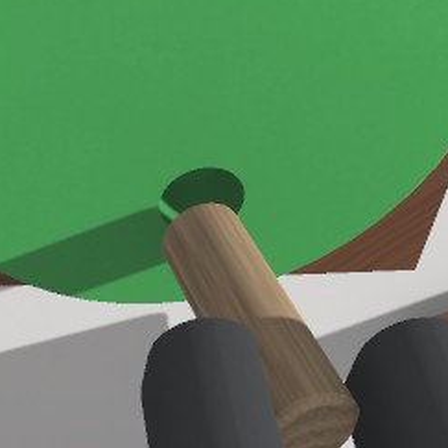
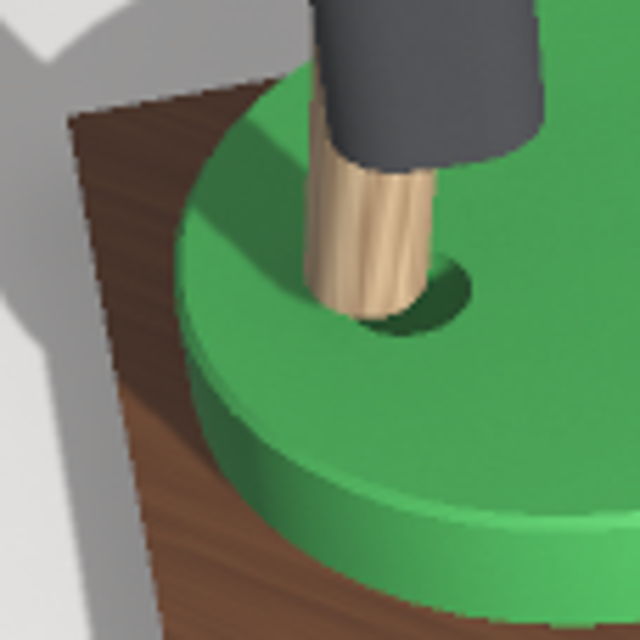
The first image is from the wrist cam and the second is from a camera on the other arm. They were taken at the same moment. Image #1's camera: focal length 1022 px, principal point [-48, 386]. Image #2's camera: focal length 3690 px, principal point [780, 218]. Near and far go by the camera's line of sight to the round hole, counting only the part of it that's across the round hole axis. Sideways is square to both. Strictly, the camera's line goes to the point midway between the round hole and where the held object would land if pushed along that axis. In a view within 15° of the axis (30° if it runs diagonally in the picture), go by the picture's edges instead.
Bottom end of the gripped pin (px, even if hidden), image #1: [198, 233]
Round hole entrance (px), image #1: [201, 201]
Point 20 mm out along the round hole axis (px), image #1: [231, 324]
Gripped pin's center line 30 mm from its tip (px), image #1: [298, 407]
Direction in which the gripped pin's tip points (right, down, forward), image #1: [-0.16, -0.68, 0.72]
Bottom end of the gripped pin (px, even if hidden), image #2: [365, 277]
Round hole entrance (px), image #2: [408, 292]
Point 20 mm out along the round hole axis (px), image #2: [383, 95]
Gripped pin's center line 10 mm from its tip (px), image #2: [370, 193]
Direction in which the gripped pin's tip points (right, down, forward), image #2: [-0.12, 0.65, 0.75]
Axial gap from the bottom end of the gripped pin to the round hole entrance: 2.1 mm
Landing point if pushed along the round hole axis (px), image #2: [368, 297]
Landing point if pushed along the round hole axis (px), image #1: [195, 221]
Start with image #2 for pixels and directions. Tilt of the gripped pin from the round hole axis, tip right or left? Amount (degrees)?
Left, 7.0 deg
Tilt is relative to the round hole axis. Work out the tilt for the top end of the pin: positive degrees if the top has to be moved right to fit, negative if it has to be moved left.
-7.0°
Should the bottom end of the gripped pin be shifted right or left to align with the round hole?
Right
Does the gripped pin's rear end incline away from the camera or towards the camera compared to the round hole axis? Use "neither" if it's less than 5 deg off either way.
Towards
